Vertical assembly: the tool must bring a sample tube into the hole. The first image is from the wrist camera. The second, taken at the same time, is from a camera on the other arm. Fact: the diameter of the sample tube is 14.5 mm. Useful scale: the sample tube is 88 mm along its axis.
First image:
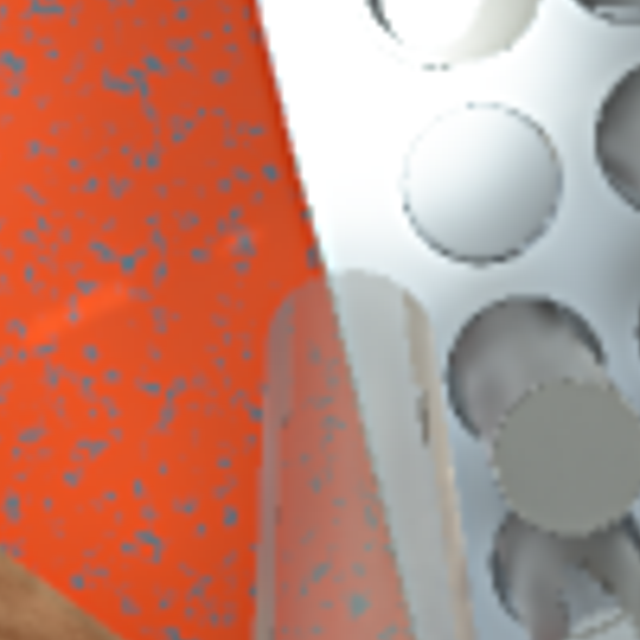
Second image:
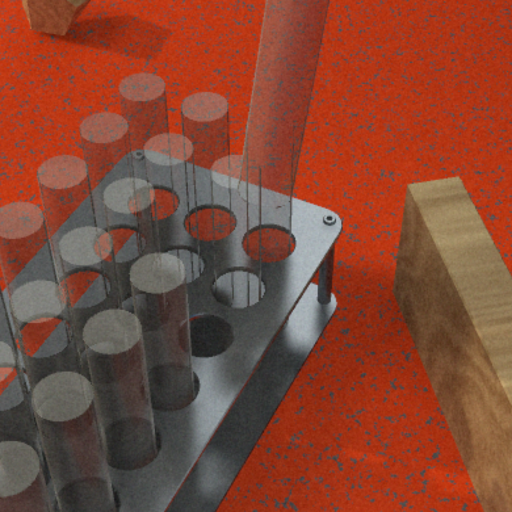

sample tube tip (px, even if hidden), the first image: (350, 345)
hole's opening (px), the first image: (481, 183)
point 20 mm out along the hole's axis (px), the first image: (495, 198)
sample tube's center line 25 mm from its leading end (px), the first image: (356, 463)
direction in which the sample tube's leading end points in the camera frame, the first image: [-0.04, -0.35, 0.94]
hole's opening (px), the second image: (205, 334)
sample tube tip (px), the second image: (264, 194)
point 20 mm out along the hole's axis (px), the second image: (202, 290)
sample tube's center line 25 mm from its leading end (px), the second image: (279, 110)
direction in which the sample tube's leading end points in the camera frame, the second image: [-0.14, 0.79, 0.60]
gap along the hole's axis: 60.0 mm
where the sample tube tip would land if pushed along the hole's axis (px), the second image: (263, 341)
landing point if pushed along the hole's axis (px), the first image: (343, 269)
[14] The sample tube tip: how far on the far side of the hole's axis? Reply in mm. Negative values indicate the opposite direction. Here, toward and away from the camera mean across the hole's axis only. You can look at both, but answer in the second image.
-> -3.2
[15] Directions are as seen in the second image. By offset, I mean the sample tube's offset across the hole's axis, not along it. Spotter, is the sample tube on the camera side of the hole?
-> Yes
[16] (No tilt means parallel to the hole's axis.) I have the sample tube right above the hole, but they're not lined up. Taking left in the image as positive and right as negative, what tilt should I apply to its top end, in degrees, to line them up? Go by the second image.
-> 8°
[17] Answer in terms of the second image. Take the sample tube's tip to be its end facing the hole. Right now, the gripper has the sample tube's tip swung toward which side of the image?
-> Left
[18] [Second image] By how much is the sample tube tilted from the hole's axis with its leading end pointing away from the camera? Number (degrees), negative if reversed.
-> -10
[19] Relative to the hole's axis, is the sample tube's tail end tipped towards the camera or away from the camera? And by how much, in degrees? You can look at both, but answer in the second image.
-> 10° away
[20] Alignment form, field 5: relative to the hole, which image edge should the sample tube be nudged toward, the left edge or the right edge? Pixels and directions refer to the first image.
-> Right edge
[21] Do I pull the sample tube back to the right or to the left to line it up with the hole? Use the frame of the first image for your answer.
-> right
